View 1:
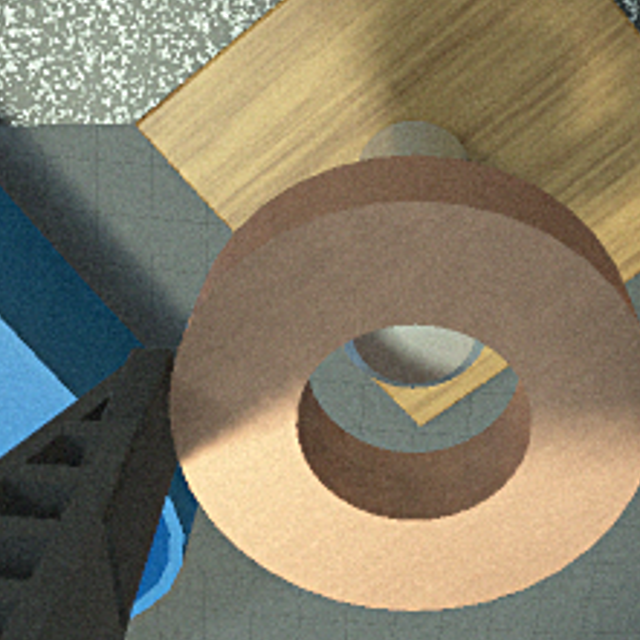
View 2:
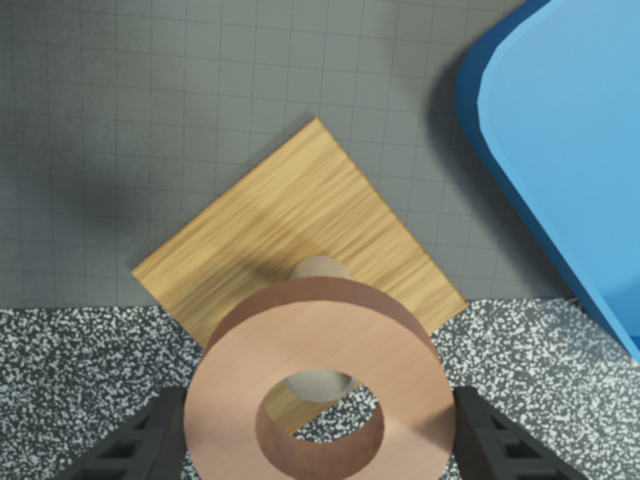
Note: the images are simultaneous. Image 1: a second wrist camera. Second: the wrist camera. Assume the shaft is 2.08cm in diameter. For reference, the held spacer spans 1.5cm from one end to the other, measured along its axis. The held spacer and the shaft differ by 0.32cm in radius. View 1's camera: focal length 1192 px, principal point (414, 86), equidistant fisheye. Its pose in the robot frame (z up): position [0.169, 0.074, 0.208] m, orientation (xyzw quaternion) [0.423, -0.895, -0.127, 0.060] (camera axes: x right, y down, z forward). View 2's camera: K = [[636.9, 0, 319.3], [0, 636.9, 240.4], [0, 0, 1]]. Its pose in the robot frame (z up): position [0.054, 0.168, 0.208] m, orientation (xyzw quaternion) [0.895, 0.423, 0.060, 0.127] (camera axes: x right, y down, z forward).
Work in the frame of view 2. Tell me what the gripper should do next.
It's lined up and straight, so slide it straight on.
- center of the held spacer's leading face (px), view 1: (413, 364)
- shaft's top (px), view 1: (413, 330)
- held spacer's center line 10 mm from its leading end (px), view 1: (413, 405)
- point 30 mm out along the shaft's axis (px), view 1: (413, 453)
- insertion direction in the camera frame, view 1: [0.00, -0.28, 0.96]
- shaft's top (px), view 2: (320, 368)
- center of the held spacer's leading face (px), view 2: (319, 391)
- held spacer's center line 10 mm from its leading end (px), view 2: (319, 414)
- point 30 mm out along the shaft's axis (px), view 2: (320, 439)
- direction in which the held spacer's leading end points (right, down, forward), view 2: [0.00, -0.28, 0.96]
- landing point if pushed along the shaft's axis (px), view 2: (319, 370)
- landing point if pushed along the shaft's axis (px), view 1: (413, 327)
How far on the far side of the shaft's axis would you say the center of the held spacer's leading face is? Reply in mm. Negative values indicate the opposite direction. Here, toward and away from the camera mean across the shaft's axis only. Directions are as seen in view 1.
-0.4
